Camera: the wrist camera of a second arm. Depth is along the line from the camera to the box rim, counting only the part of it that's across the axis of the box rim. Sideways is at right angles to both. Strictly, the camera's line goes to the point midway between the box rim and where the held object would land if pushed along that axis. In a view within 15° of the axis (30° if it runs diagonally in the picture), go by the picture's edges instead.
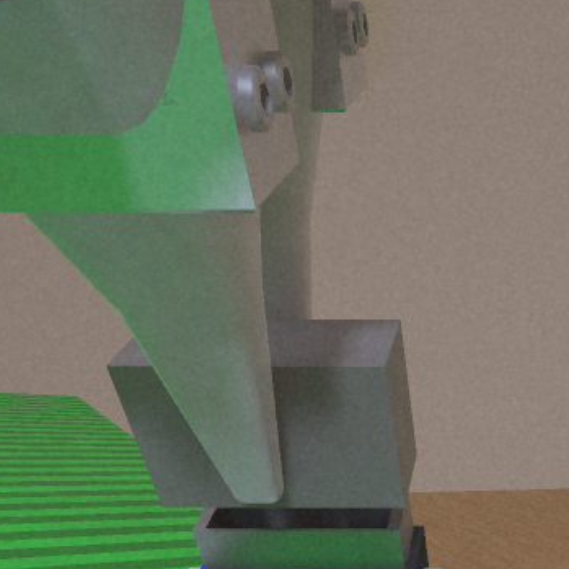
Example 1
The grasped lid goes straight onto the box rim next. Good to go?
Yes. It's lined up and straight, so push it straight on.
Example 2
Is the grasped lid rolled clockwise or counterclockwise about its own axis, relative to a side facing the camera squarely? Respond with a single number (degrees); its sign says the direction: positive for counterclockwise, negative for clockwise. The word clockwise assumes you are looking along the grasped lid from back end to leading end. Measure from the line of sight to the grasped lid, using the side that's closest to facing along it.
-21
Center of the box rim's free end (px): [303, 510]
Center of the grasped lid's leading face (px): [295, 480]
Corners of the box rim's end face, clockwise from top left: [213, 490], [408, 490], [399, 530], [191, 530]
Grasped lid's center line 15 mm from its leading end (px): [275, 399]
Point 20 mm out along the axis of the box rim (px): [276, 405]
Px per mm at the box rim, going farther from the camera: 3.4
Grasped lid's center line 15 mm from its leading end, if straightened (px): [275, 399]
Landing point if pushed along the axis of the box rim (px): [303, 510]
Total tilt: 0 deg
